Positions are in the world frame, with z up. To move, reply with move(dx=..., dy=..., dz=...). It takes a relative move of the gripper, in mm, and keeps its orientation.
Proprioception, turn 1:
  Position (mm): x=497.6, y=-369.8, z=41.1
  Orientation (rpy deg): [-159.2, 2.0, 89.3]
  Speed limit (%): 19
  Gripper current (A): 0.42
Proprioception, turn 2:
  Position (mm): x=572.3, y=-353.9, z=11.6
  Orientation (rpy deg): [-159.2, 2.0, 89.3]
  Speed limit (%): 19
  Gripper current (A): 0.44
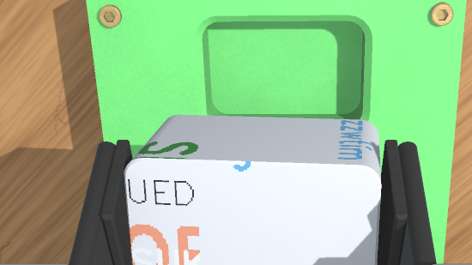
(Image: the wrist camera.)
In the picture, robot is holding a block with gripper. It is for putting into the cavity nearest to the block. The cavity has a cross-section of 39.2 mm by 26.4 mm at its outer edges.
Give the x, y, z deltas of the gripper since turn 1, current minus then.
x=74.7, y=15.9, z=-29.5

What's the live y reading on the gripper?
-353.9 mm
